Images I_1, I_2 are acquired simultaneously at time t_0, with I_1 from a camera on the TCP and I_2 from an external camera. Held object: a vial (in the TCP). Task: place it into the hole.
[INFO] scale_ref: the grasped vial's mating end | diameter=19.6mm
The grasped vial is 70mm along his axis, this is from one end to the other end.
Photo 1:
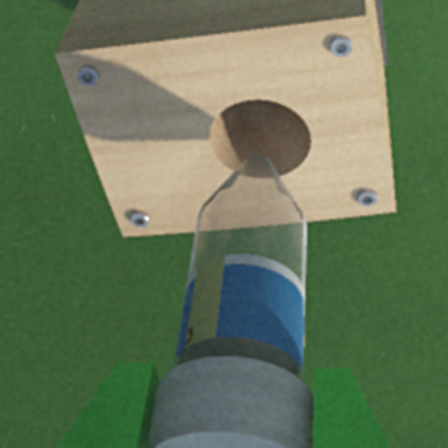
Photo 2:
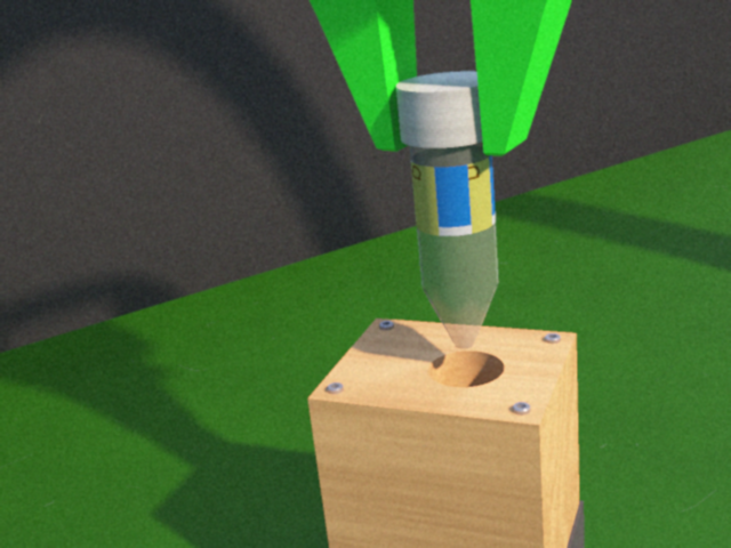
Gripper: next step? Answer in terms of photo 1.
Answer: It's lined up and straight, so guide it straight in.
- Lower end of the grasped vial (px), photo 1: (258, 163)
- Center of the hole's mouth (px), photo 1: (260, 140)
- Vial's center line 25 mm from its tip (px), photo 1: (249, 255)
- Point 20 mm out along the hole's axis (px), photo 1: (253, 208)
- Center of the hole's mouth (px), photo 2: (465, 368)
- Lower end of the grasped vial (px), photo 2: (464, 344)
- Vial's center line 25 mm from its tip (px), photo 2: (458, 256)
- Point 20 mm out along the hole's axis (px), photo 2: (461, 300)
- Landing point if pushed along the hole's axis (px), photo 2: (465, 368)
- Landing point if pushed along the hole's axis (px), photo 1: (260, 140)
